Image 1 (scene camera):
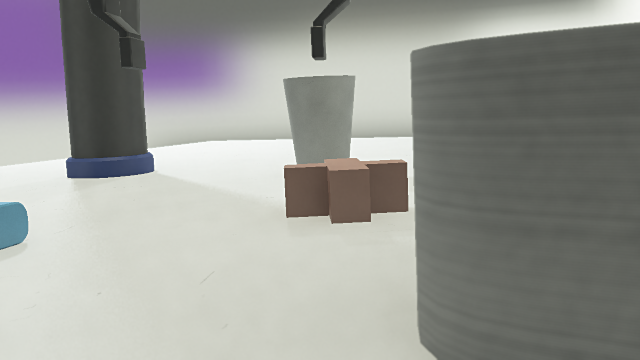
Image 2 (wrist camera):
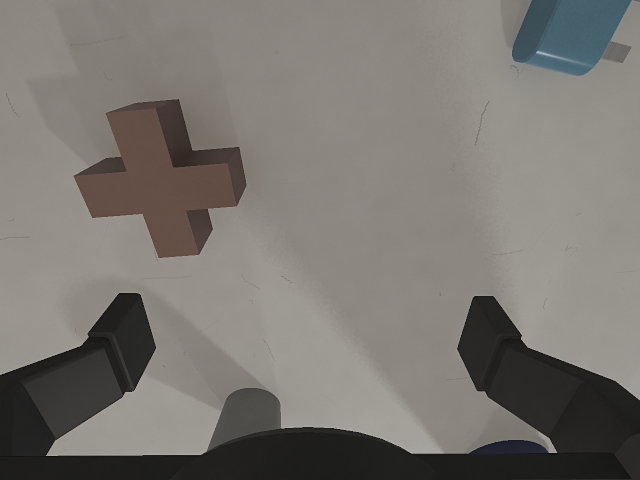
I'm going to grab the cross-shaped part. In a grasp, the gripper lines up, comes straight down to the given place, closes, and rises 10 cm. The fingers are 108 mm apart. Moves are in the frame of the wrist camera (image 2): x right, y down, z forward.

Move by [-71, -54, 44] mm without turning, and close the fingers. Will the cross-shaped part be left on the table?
No.

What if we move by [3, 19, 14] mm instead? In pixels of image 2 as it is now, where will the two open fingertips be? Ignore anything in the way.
[176, 364] and [458, 365]

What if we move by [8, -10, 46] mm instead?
[214, 277] and [440, 279]

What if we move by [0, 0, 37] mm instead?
[190, 302] and [430, 303]

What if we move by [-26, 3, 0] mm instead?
[73, 331] and [390, 332]
